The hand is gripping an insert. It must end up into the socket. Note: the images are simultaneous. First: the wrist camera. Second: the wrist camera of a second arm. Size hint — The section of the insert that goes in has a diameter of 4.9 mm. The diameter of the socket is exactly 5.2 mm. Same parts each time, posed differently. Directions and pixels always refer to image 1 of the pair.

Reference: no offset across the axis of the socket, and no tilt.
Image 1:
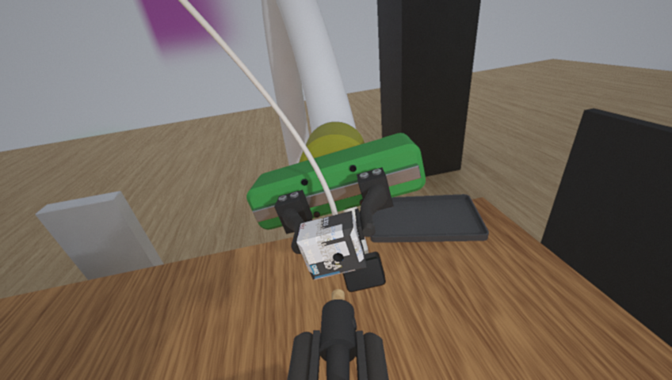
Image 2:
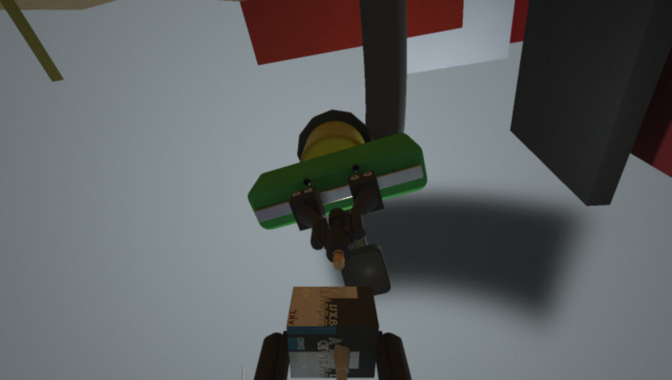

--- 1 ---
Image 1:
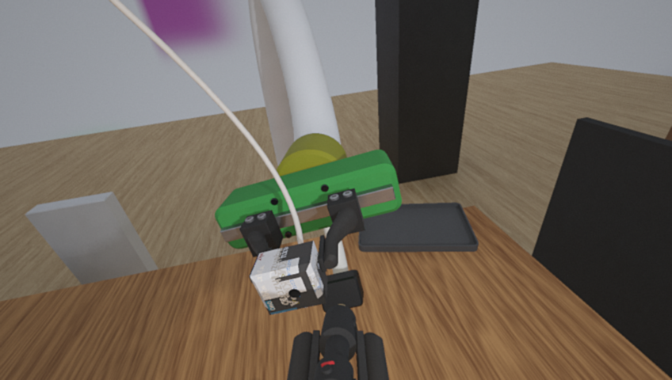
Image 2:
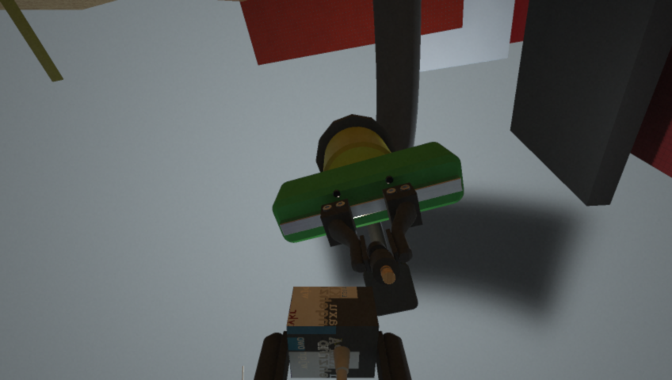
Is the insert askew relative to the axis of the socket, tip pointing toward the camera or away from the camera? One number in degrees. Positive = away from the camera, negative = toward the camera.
+21

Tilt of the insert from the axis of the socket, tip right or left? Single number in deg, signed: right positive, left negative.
+5

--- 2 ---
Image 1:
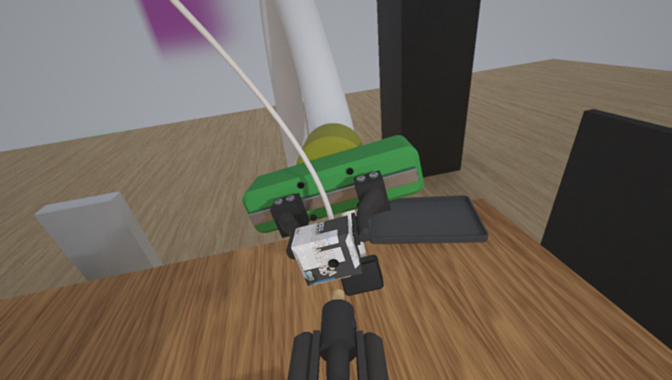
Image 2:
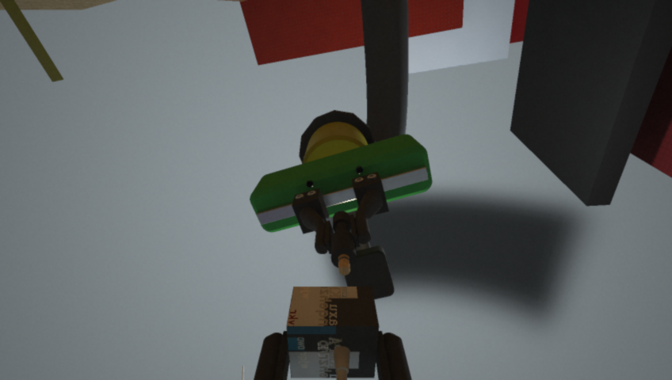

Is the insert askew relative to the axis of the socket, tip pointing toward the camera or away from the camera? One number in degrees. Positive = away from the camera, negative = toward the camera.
0

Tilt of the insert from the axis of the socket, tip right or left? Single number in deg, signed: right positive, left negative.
0

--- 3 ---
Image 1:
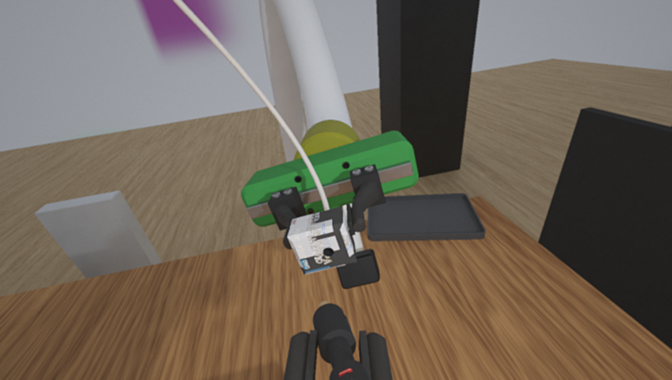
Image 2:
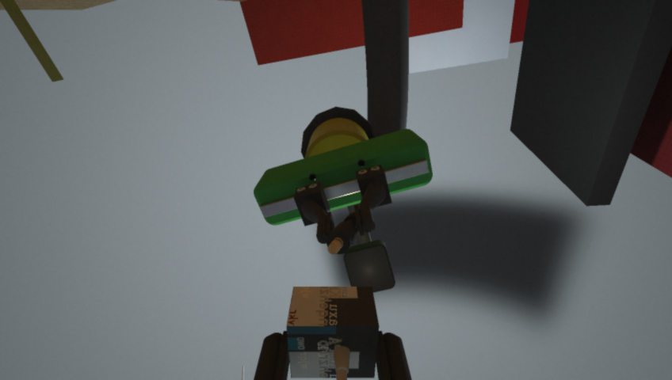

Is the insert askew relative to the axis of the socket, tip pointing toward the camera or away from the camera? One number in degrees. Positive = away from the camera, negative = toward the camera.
+17

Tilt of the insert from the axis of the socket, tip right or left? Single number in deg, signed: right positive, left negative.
-11

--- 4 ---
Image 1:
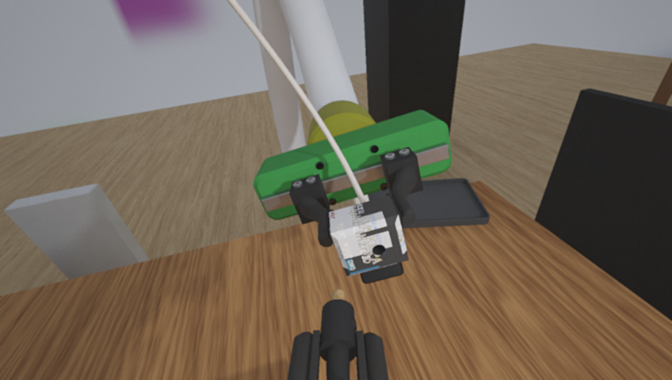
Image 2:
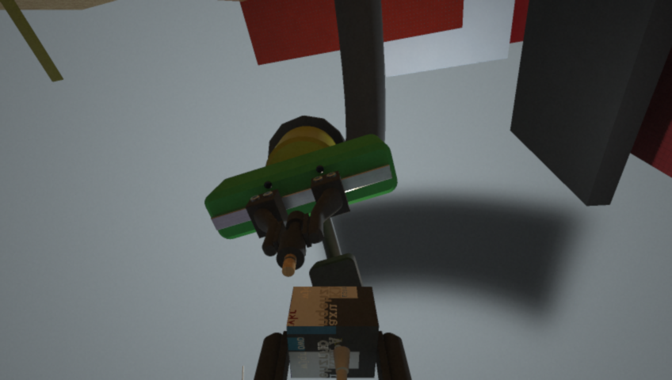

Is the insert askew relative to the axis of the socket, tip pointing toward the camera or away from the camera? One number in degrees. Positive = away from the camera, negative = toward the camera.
+3

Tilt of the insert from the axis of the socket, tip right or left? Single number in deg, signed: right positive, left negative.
+3
